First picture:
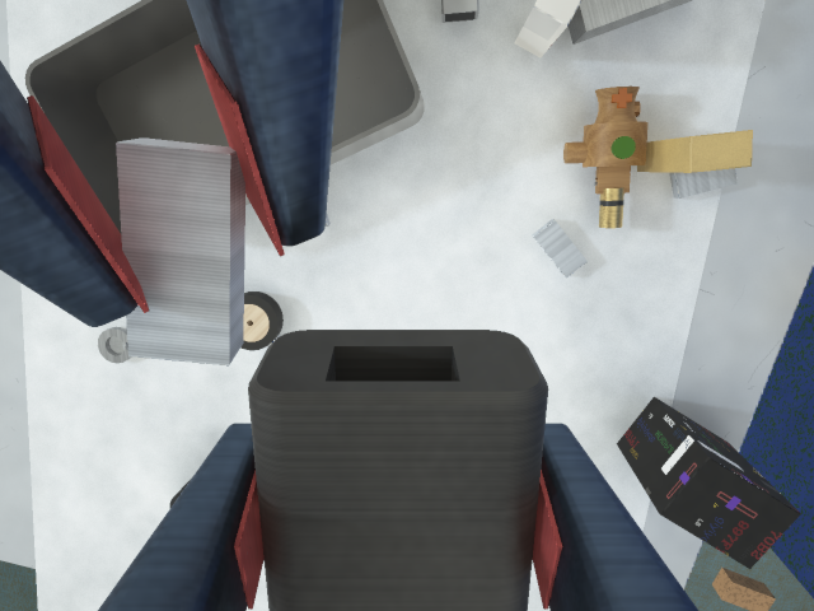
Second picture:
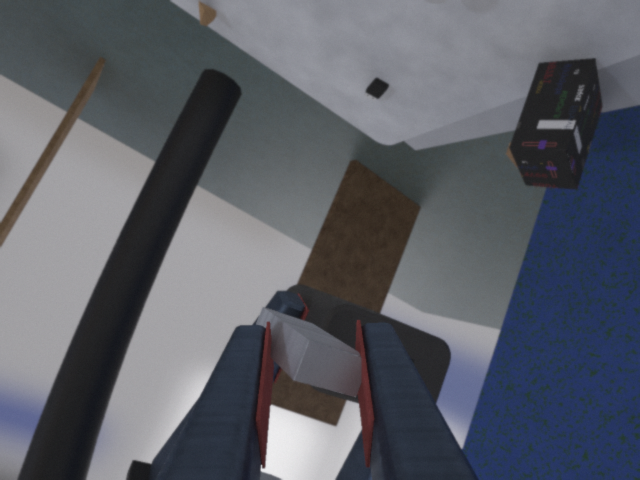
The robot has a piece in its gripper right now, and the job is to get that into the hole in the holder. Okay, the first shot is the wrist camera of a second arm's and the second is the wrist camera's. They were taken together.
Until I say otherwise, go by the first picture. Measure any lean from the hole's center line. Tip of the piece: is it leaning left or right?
Left.
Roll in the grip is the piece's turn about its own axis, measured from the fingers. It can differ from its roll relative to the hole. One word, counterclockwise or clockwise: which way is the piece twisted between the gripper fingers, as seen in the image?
clockwise
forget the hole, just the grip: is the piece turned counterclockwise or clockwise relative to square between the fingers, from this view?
clockwise
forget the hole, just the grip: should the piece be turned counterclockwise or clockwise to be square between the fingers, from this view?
counterclockwise
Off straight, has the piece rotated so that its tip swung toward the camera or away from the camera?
Away from the camera
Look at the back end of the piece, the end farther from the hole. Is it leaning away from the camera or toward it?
Toward it
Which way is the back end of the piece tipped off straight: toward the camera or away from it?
The back end is tipped toward the camera.
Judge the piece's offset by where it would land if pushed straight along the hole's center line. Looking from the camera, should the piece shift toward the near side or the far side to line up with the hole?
Near side
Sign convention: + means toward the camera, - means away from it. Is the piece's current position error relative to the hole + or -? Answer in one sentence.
The error is -.
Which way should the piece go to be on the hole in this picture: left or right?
right
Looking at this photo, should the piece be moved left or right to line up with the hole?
It should be moved right.
